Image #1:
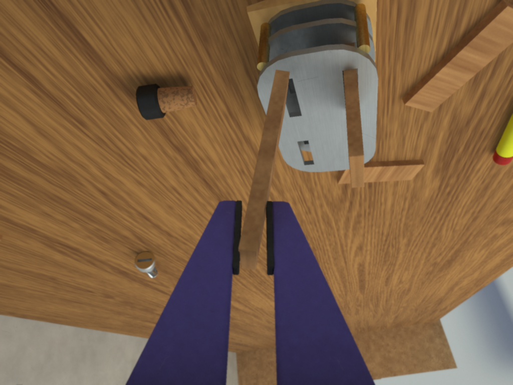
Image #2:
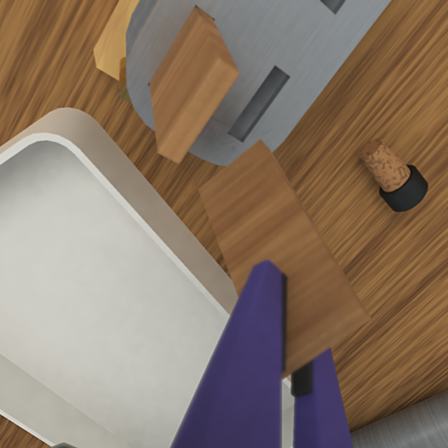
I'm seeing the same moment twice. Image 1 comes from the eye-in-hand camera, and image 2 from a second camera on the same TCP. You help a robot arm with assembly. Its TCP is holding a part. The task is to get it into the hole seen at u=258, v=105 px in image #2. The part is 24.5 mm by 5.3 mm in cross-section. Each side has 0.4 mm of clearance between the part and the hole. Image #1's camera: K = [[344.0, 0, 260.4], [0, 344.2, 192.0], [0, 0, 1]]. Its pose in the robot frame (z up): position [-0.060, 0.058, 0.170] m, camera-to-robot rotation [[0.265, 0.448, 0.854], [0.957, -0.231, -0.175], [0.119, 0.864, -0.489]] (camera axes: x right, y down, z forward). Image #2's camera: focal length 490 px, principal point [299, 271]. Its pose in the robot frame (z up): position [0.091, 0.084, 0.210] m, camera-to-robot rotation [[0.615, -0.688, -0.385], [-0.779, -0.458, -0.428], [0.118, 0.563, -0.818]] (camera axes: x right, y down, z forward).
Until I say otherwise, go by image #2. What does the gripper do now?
Tilt the part's back end 4° to the left and 6° toward the viewer, pivoting on its tip. Twist it 17° anticlockwise, as seen from its back end. Shift the part 14 mm to the right and 10 mm toward the viewer. Then guide it straight in.
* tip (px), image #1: [280, 92]
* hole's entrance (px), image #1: [291, 99]
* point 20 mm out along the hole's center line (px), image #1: [289, 134]
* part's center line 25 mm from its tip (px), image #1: [270, 144]
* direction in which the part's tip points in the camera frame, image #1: [0.17, -0.89, 0.42]
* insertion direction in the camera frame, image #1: [0.06, -0.89, 0.45]
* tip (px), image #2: [234, 169]
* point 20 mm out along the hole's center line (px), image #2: [272, 133]
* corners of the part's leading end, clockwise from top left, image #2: [197, 188], [260, 138], [270, 149], [209, 198]
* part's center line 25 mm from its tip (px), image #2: [257, 218]
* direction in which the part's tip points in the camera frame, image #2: [-0.35, -0.68, 0.65]
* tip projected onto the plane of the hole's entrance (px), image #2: [227, 151]
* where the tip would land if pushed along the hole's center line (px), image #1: [281, 71]

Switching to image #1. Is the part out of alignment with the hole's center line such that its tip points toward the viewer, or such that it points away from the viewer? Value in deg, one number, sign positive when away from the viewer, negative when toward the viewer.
-1

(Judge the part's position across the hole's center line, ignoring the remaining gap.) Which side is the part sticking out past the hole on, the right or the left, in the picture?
left

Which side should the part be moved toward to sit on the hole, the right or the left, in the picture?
right
